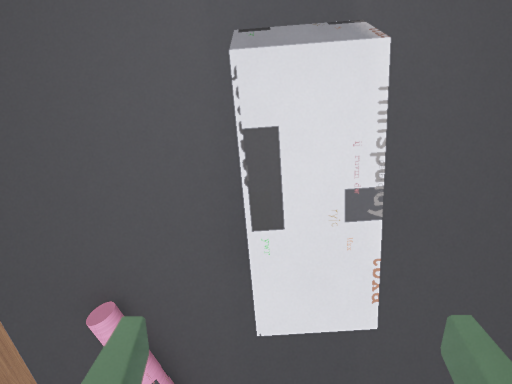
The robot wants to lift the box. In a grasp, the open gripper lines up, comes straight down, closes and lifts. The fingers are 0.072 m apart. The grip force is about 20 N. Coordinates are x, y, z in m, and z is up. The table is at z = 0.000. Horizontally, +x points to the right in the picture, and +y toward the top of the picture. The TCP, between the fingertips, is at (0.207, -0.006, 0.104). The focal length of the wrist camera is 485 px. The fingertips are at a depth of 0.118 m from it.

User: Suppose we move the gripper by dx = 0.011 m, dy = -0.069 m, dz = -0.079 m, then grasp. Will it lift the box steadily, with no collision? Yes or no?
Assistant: No

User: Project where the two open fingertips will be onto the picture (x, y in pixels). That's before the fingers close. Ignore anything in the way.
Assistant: (221, 327) and (380, 326)

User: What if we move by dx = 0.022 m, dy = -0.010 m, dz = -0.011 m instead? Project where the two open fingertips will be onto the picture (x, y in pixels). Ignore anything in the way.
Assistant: (240, 331) and (504, 329)

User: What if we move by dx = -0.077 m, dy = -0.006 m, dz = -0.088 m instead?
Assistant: (3, 194) and (179, 194)

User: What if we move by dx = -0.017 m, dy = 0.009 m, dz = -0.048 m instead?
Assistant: (120, 206) and (344, 206)
